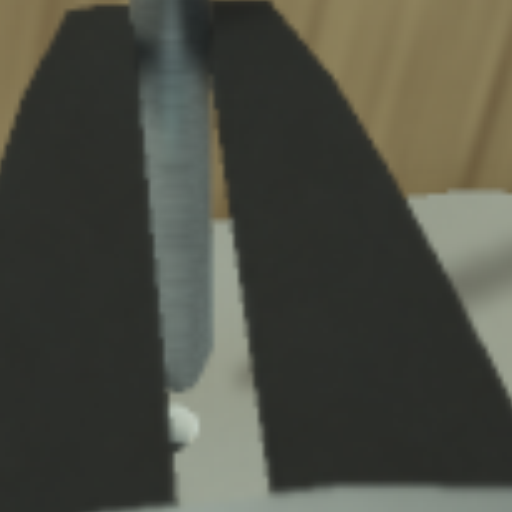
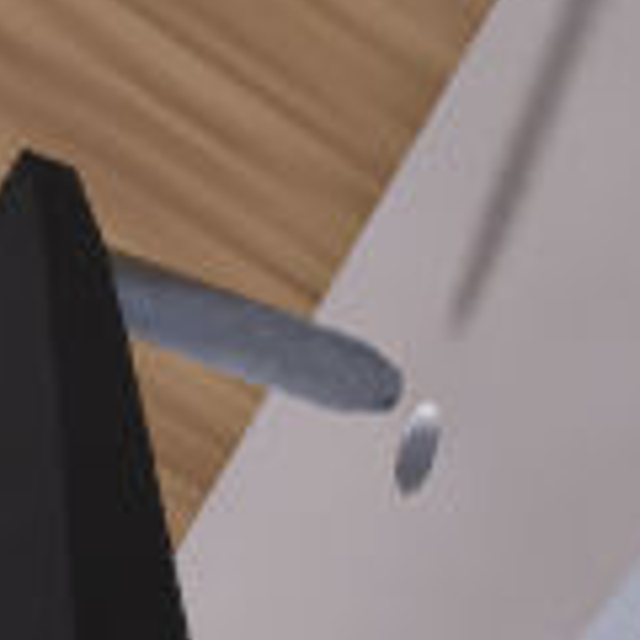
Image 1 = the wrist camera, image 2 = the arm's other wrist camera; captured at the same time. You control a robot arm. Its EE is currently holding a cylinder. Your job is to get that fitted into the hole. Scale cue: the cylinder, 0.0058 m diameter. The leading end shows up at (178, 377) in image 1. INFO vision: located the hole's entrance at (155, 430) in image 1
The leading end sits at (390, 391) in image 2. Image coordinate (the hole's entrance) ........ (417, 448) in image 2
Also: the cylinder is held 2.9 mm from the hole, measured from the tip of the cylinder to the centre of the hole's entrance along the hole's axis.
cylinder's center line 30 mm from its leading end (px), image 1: (171, 57)
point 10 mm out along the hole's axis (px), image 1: (140, 328)
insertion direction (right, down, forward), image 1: [0.12, 0.86, 0.49]
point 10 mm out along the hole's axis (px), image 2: (290, 408)
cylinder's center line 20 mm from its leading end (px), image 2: (147, 302)
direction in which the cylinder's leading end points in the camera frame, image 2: [0.92, 0.35, 0.19]
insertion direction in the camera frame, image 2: [0.95, 0.31, 0.09]
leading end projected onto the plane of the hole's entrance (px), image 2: (426, 402)
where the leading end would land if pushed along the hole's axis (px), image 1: (181, 406)

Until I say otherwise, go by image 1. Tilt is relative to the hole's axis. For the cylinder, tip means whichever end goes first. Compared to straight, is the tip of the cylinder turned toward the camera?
No

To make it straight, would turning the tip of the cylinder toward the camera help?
Yes

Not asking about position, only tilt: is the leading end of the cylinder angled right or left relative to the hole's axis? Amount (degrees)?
left, 5.1 degrees

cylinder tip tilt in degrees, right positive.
-5.1

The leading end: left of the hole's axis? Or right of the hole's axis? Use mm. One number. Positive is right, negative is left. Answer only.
+2

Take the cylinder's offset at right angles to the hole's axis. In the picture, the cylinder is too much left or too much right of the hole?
Too much right

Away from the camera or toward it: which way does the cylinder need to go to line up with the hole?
toward

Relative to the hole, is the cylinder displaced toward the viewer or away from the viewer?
Away from the viewer
